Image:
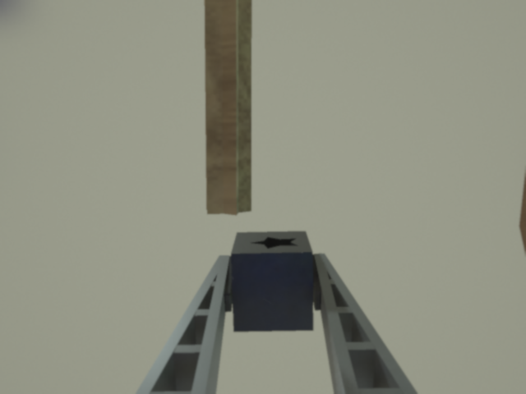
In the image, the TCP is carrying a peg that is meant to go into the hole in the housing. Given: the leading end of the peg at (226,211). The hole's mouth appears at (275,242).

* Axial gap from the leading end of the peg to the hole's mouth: 12.2 mm
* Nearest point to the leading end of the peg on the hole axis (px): (275,209)

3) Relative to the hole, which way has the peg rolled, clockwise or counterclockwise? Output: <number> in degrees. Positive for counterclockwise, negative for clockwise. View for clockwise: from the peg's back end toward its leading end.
-27.5

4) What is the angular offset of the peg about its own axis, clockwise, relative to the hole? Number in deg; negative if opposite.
27.5

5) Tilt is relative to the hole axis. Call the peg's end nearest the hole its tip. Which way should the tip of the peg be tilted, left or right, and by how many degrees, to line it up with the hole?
Right, 1.6 degrees

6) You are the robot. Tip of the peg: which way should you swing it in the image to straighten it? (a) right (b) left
a
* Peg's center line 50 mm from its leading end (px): (226,67)
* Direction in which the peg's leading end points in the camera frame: [0.00, 0.99, 0.13]

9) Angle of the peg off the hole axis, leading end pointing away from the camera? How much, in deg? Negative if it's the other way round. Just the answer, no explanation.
-1.0
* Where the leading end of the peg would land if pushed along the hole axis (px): (228,245)
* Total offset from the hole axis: 17.4 mm
